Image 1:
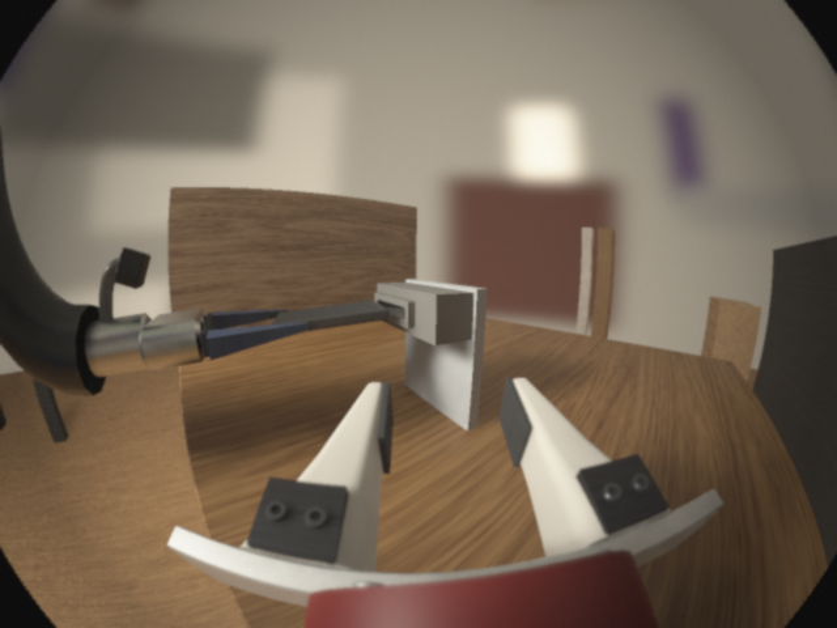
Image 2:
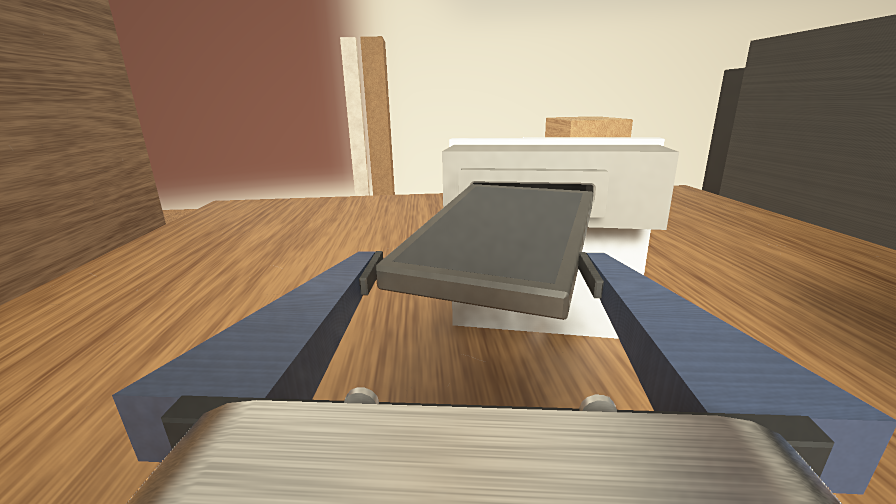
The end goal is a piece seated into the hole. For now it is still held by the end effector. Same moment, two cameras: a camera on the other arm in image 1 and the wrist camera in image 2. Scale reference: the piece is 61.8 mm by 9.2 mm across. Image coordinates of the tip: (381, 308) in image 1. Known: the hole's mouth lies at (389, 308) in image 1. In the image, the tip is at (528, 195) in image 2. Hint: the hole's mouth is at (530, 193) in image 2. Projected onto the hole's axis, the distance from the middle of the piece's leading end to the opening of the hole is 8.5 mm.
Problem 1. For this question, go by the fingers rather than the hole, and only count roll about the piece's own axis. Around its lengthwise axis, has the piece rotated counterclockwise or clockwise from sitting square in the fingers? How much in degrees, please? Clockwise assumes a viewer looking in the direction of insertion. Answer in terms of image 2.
Counterclockwise, 1°

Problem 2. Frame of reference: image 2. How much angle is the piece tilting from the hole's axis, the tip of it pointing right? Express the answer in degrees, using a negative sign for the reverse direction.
10

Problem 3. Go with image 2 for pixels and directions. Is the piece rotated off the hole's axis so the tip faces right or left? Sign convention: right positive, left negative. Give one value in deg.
10

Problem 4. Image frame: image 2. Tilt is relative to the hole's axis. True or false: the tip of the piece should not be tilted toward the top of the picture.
True

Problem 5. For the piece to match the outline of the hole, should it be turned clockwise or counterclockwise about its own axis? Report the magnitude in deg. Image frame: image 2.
0°

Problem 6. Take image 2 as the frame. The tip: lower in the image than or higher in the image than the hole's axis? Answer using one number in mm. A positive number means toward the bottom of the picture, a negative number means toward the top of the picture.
-1

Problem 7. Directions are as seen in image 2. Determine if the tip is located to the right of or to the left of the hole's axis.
Left
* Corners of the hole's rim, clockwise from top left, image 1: (377, 299), (404, 308), (404, 319), (377, 309)
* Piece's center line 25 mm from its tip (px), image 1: (355, 312)
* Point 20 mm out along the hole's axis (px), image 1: (370, 310)
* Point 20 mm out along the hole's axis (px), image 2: (530, 202)
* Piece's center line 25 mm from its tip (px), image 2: (517, 211)
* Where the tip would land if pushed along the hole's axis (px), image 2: (528, 192)
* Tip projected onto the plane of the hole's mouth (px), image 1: (389, 308)
